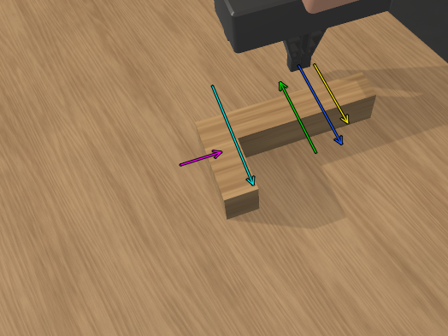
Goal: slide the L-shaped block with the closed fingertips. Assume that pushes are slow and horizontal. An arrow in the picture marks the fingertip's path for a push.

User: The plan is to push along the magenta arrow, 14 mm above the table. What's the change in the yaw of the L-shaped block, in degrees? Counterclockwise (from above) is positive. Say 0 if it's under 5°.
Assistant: 0
